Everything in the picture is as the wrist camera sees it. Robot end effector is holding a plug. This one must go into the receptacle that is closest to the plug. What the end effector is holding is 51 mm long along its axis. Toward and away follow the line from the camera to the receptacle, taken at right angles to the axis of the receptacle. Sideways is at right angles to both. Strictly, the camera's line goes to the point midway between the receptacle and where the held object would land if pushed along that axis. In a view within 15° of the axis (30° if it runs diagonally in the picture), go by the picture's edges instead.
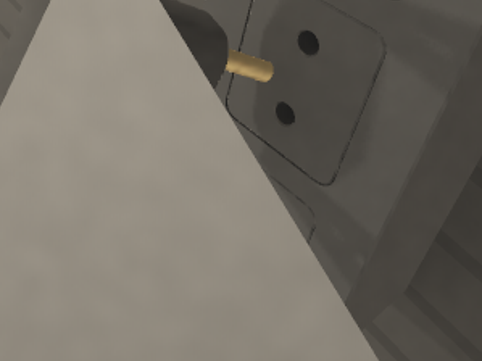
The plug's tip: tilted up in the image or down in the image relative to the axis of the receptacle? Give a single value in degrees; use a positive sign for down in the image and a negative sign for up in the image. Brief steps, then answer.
Tip at (246, 109)
50 mm back along its center line: (30, 46)
If it were straight, that would be at (52, 205)
The difference has a component of 154.7 px up in the image
At about 5.6 px/mm, that's 154.7 / 5.6 = 27.6 mm
Its rear end leans asin(27.6 / 50) = 34° that way, so its tip points down in the image
=> 34

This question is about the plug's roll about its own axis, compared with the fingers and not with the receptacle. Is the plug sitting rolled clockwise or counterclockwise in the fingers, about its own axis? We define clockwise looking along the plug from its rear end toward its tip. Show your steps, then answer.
Across its tip, its midline runs from (220, 151) to (273, 64)
Square in the fingers, that would run from (217, 145) to (277, 70)
So it's rolled about 11° counterclockwise
=> Counterclockwise

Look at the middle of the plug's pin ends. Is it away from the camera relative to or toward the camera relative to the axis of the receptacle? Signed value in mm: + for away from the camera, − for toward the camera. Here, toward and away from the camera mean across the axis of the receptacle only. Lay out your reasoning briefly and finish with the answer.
Tip at (246, 109), receptacle at (294, 80)
Gap along the axis ≈ 9.3 mm
Pushed straight in, it lands at (274, 95)
Its miss has a component of 25.5 px away from the camera
Scale that way ≈ 3.35 px/mm
Offset = 25.5 / 3.35 = 7.6 mm
=> 7.6

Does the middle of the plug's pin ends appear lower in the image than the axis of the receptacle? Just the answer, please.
Yes

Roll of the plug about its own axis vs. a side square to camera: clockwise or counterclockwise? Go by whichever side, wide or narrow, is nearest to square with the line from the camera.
Clockwise
